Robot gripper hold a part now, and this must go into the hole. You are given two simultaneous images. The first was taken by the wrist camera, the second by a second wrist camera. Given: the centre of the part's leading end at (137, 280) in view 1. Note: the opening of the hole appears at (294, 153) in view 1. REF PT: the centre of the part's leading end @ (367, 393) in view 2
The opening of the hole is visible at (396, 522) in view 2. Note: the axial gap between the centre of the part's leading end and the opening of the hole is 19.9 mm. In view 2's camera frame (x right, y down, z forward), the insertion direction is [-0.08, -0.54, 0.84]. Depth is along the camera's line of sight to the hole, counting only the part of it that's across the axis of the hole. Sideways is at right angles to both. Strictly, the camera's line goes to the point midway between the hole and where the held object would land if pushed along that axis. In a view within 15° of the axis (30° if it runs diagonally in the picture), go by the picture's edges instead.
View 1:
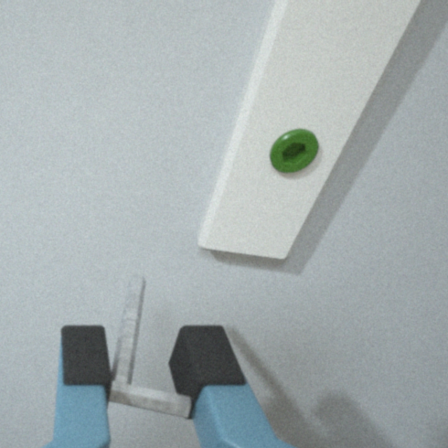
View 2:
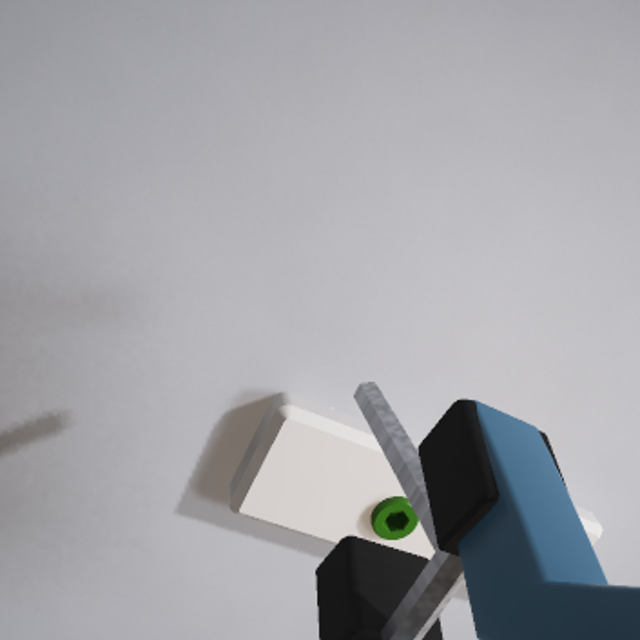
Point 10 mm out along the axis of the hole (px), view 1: (301, 173)
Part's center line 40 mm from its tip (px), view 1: (117, 400)
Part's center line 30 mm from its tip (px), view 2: (434, 510)
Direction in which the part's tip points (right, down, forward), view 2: [-0.14, -0.54, 0.83]
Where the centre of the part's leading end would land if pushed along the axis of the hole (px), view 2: (342, 341)
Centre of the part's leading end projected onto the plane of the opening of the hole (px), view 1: (143, 237)
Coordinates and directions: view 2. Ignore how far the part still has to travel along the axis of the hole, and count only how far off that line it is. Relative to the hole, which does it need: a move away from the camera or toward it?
away
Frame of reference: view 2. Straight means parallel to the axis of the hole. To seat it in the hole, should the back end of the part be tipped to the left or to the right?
left
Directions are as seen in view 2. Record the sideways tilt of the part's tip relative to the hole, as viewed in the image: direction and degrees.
Left, 3°
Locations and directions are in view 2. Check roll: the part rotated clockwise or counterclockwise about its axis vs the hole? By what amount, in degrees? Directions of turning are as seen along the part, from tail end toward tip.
0°
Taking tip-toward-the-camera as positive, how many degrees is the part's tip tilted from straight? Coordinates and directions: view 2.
2 degrees
